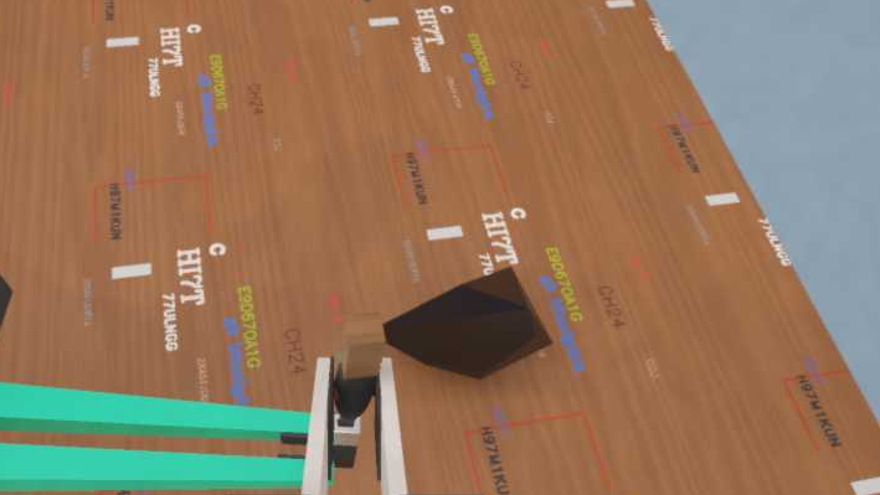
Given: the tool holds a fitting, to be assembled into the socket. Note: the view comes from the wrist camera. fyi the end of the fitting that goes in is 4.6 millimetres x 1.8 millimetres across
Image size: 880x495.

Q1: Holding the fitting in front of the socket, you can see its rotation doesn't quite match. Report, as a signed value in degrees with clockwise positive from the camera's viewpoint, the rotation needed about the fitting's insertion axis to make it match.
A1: +12 degrees

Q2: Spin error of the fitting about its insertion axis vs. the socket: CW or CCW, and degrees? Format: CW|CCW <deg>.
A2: CCW 12

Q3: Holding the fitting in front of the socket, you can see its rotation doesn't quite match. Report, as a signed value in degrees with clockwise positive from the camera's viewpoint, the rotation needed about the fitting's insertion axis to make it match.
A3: +12 degrees

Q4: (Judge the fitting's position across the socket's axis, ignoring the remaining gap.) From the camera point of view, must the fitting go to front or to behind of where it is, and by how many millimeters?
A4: To behind, 2.8 mm

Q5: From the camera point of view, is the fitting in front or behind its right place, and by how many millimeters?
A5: In front, 2.8 mm

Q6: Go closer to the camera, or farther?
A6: Farther.
